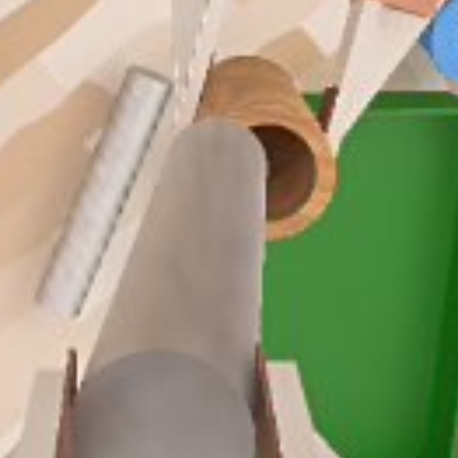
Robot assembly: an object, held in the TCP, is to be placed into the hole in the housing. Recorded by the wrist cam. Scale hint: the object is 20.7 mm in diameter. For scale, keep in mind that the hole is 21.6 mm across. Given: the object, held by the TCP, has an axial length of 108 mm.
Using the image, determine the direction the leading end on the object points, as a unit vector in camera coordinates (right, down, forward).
[0.08, -0.19, 0.98]

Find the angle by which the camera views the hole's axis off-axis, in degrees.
17.0°

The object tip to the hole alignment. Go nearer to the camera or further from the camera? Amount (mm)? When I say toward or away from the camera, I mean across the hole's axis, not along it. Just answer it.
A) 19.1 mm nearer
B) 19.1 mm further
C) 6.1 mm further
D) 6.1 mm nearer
C

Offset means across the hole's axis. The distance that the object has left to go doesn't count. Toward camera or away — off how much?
6.1 mm toward the camera.

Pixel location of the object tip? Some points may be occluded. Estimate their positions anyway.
[215, 166]

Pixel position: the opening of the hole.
[266, 173]

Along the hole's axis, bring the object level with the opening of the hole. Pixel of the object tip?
[214, 158]

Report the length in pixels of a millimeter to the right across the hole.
4.8

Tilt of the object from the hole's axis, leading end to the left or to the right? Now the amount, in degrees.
right, 6.0°

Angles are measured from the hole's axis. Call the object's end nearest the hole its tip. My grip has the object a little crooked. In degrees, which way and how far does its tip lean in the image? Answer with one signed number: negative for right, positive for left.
-6.0°

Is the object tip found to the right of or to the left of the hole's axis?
left

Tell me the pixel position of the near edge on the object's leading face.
[202, 118]

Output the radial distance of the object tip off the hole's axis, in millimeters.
11.4 mm

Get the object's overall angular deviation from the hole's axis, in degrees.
6.2°
